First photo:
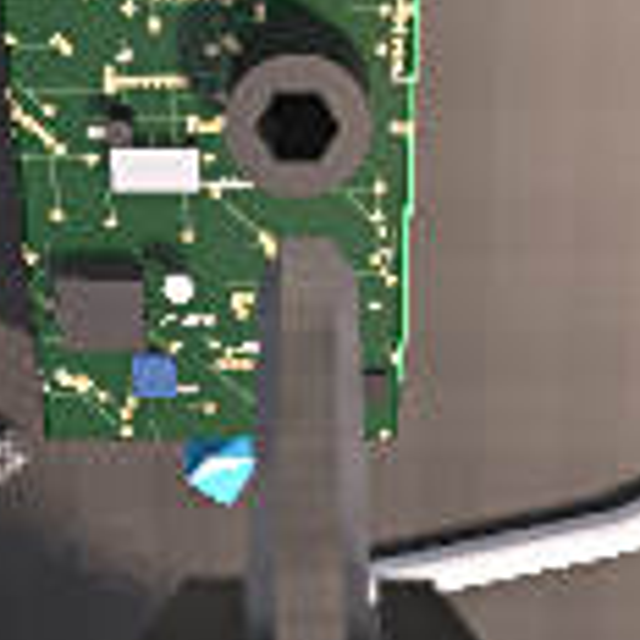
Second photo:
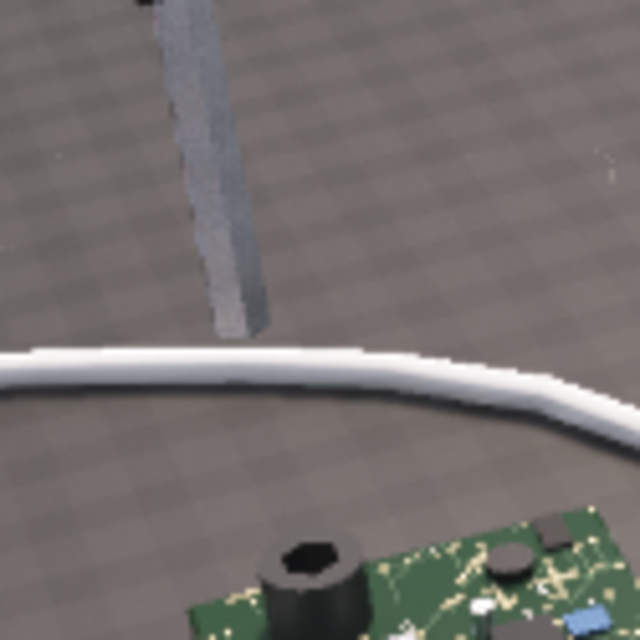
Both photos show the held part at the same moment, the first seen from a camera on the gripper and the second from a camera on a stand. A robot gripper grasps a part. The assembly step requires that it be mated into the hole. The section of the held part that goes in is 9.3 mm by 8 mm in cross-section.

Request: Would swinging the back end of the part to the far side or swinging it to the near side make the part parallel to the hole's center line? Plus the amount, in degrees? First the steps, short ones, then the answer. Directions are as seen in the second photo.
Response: If it were straight, the part would be seen about 60° from end-on
It's seen about 60° from end-on
Its back end leans 60 - 60 = 0°
Final answer: 0°
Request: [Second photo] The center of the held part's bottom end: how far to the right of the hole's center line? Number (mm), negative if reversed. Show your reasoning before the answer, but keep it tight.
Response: Tip at (243, 326), hole at (310, 558)
Gap along the axis ≈ 42.7 mm
Pushed straight in, it lands at (285, 560)
Its miss has a component of 25.2 px left
Scale that way ≈ 6.43 px/mm
Offset = 25.2 / 6.43 = 3.9 mm
Final answer: -3.9
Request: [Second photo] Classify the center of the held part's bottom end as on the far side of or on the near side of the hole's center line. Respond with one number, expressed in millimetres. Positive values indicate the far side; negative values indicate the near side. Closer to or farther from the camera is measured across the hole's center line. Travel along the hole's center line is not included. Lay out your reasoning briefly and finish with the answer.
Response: The second photo: tip at (243, 326), hole at (310, 558)
The first photo: tip at (307, 275), hole at (297, 127)
Let g be the gap along the axis, d the offset away from the second photo's camera, and s the offset to the right in the second photo
s ≈ -3.9 mm
In the second photo it looks 35.7 mm out along the axis: 0.83 g + 0.56 d = 35.7
In the first photo it looks 1.1 mm across the axis (right is positive): 0.99 d - 0.11 s = 1.1
Solving: g = 42.6 mm, d = 0.7 mm
Final answer: 0.7
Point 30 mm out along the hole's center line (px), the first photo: (296, 249)
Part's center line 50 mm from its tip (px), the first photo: (309, 590)
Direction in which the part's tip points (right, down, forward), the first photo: [0.00, -0.65, 0.76]
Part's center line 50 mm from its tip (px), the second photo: (185, 23)
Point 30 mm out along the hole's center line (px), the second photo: (282, 396)
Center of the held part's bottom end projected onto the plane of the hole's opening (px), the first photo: (308, 94)
